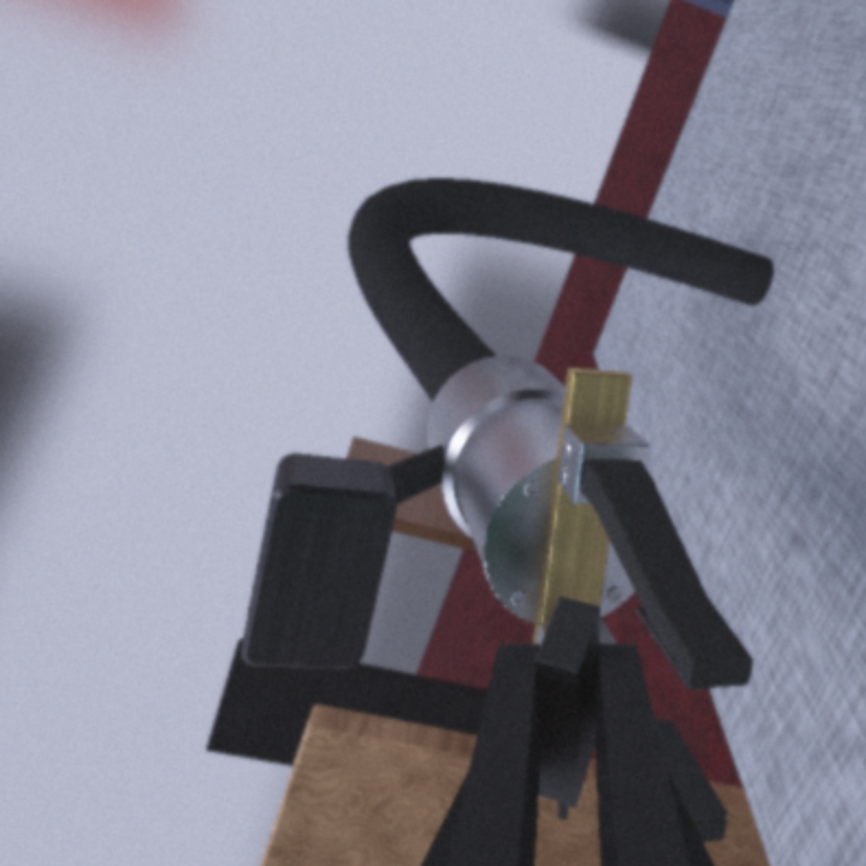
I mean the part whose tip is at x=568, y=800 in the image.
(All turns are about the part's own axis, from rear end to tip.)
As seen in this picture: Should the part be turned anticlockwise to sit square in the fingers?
yes
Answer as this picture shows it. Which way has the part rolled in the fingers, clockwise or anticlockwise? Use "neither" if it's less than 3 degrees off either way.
clockwise
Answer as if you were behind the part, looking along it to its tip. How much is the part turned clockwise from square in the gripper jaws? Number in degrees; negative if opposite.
18
